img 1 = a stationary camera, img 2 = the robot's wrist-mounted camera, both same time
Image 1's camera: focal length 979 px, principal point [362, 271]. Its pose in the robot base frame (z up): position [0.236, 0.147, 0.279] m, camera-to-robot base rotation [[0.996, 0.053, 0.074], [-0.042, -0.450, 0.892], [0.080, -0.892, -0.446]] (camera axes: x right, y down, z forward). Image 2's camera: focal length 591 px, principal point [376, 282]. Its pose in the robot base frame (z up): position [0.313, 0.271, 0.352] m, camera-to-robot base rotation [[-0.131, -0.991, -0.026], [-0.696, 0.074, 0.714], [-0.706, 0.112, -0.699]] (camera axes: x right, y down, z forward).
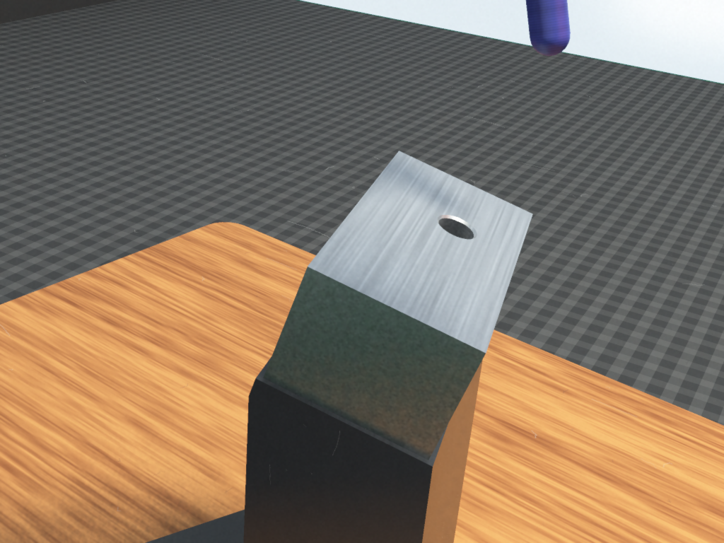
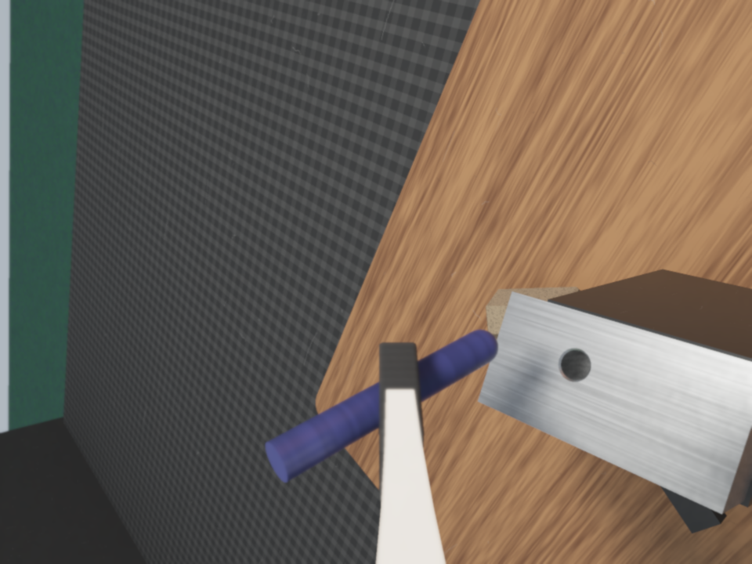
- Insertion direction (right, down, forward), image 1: [-0.35, 0.80, 0.49]
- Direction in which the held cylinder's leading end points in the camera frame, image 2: [0.79, -0.34, 0.51]
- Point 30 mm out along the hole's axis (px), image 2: [529, 358]
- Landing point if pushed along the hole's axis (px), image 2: [566, 353]
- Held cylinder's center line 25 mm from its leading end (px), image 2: [417, 382]

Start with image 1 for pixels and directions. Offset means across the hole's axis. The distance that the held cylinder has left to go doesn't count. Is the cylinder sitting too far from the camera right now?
Yes

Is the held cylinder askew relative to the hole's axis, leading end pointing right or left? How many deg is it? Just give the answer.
Right, 32°

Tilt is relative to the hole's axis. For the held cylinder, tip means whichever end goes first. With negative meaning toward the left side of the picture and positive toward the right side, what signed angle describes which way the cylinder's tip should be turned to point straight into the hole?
-32°
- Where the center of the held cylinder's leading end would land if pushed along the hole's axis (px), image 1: [469, 226]

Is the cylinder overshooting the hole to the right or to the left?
right
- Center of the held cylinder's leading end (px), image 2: [492, 340]
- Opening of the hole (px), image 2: [574, 364]
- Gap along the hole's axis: 0.045 m
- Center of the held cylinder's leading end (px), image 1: [552, 55]
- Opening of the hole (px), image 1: [457, 226]

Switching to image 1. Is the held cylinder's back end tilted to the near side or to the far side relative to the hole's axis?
Far side

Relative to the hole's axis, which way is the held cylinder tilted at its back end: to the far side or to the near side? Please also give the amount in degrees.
Far side, 9°
